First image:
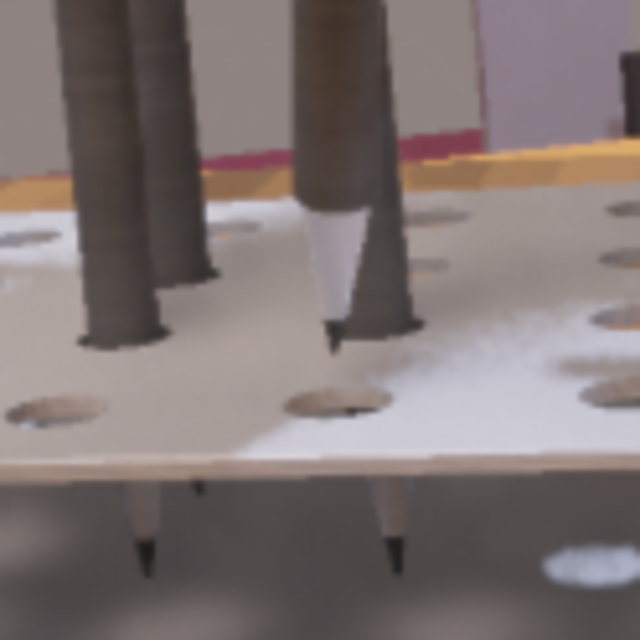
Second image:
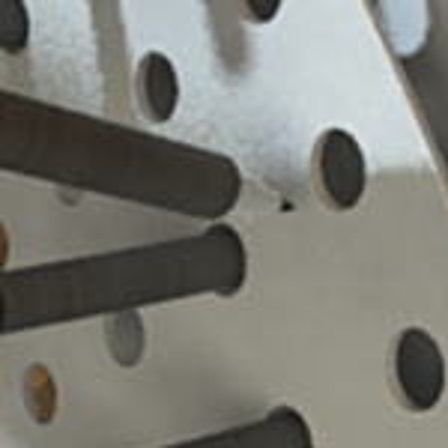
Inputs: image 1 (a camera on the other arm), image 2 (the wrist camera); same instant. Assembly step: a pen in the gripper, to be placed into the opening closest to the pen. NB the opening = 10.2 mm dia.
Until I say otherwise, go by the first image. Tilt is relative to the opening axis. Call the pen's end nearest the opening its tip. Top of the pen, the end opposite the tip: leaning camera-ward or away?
Camera-ward
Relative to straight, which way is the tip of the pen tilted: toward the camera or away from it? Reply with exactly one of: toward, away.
away
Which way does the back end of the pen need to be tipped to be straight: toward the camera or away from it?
The back end needs to be tipped away from the camera.
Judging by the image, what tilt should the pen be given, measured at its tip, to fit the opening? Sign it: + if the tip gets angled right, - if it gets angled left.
4.7°
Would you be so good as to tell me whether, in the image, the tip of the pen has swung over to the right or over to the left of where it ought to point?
It has swung 4.7° over to the left.
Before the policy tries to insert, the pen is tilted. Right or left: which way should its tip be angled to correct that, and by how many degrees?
Right, 4.7 degrees
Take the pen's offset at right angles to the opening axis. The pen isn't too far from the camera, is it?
Yes, it is.
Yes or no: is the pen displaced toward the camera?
No
